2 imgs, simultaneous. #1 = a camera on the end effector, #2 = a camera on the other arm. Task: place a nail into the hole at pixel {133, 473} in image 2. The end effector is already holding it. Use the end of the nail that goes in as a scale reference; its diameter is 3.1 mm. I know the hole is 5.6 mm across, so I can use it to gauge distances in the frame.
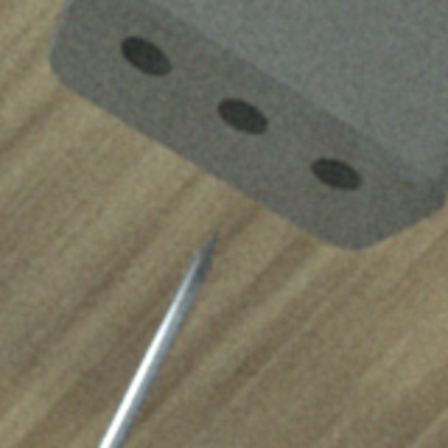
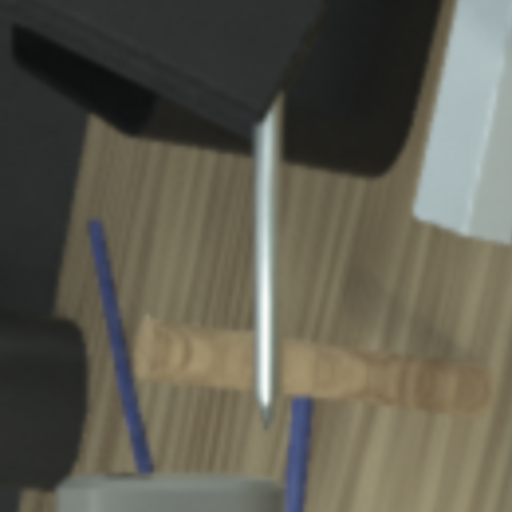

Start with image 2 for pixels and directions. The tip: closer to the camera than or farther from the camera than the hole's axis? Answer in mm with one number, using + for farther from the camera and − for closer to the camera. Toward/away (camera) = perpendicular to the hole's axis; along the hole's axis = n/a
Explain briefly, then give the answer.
Image 2: tip at (267, 431), hole at (133, 473)
Image 1: tip at (217, 231), hole at (336, 174)
Let g be the gap along the axis, d the offset away from image 2's camera, and s the offset to the right in image 2
s ≈ 15.1 mm
In image 2 it looks 4.8 mm out along the axis: 1.0 g + 0.02 d = 4.8
In image 1 it looks -9.4 mm across the axis (right is positive): 0.95 d - 0.31 s = -9.4
Solving: g = 4.9 mm, d = -5.0 mm
=> -5.0
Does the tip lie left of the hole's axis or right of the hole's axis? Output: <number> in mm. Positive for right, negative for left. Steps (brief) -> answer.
Tip at (267, 431), hole at (133, 473)
Gap along the axis ≈ 4.9 mm
Pushed straight in, it lands at (267, 475)
Its miss has a component of 134.2 px right
Scale that way ≈ 8.86 px/mm
Offset = 134.2 / 8.86 = 15.1 mm
=> 15.1
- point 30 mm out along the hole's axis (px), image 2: (135, 214)
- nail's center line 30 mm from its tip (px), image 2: (268, 164)
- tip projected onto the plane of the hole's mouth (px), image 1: (235, 194)
